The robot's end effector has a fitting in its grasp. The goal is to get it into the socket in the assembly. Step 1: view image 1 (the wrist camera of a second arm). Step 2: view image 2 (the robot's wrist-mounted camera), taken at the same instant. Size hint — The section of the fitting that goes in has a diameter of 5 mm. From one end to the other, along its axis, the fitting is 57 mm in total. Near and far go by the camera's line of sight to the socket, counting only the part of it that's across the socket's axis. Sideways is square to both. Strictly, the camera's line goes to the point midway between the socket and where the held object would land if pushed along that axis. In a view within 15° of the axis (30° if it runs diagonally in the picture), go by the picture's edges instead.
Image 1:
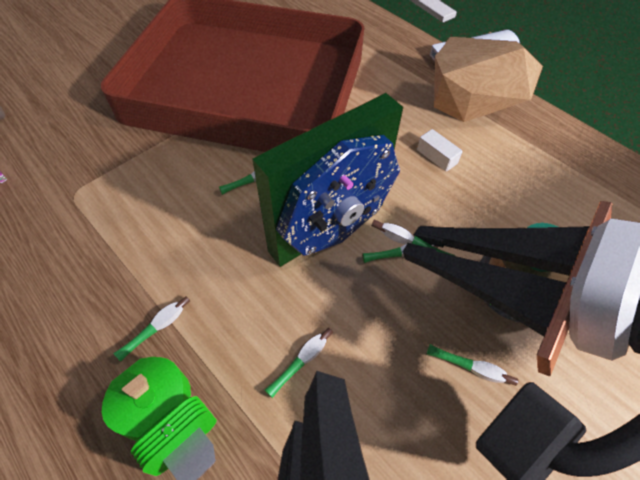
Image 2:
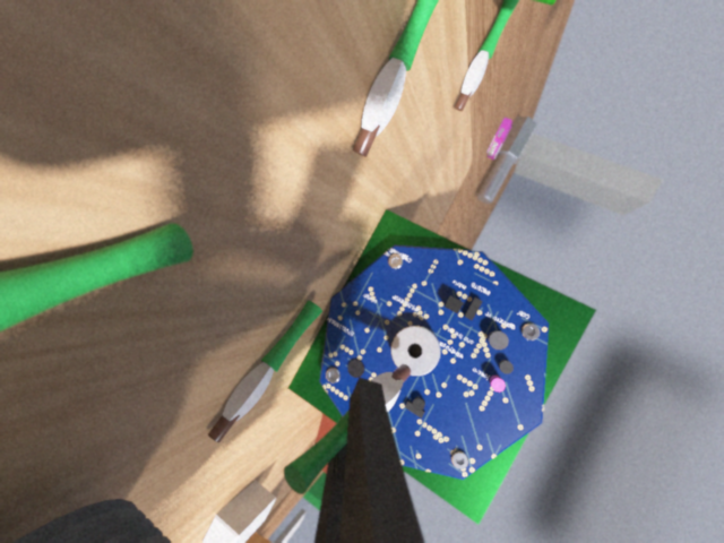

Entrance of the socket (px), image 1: (353, 215)
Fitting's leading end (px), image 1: (372, 222)
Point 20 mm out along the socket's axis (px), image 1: (372, 235)
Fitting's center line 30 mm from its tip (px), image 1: (414, 242)
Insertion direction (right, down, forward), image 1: [-0.59, -0.68, 0.44]
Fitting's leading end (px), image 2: (405, 369)
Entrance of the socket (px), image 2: (415, 350)
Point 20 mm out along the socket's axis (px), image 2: (408, 355)
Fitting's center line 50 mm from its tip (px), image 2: (313, 460)
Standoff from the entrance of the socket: 12.5 mm
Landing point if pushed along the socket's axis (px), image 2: (409, 365)
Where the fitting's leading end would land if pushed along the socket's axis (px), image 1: (360, 210)

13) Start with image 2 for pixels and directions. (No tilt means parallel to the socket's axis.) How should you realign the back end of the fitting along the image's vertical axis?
Tilt it up

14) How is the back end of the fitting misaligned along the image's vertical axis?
Tilted down

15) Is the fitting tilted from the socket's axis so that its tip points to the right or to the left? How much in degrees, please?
Right, 21 degrees

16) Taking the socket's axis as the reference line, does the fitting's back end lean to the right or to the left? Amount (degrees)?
Left, 21 degrees

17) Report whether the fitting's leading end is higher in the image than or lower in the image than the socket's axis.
Lower

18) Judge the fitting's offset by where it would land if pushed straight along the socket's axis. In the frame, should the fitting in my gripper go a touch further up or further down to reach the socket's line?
up

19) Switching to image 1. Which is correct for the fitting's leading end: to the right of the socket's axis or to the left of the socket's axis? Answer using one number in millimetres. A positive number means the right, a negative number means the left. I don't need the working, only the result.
6.0

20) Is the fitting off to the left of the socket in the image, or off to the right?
It's off to the right.
